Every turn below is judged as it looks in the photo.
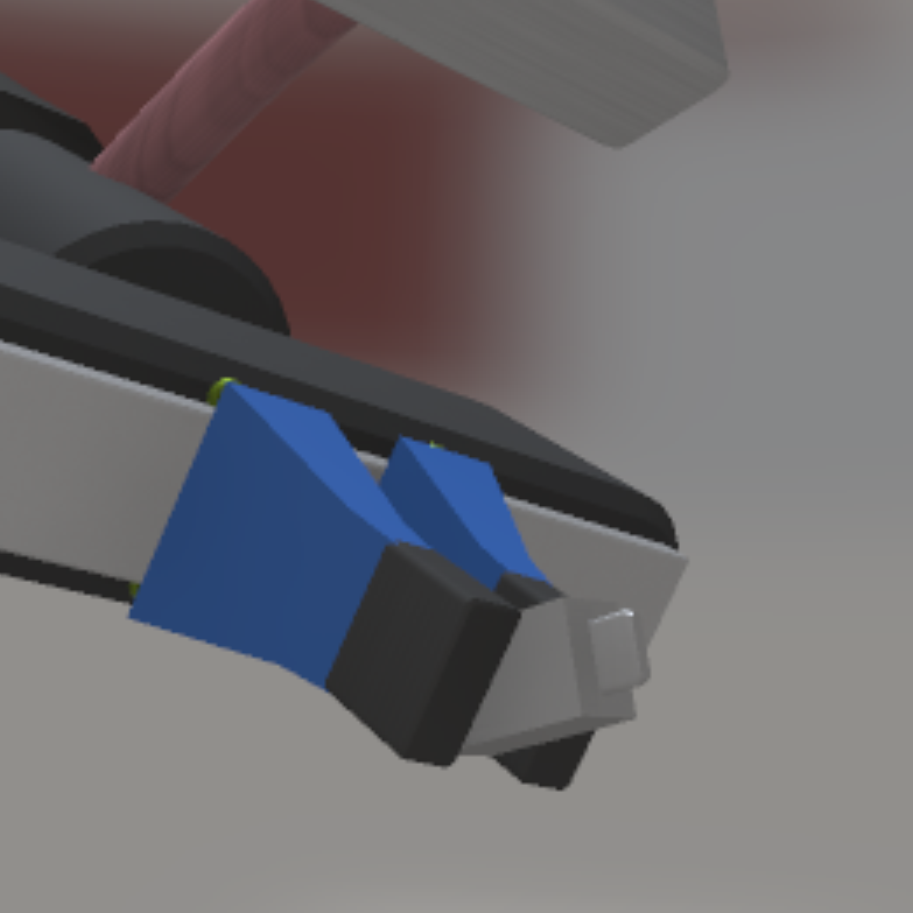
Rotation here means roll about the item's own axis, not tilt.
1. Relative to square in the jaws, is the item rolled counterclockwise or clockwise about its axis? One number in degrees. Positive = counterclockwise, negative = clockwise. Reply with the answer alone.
7
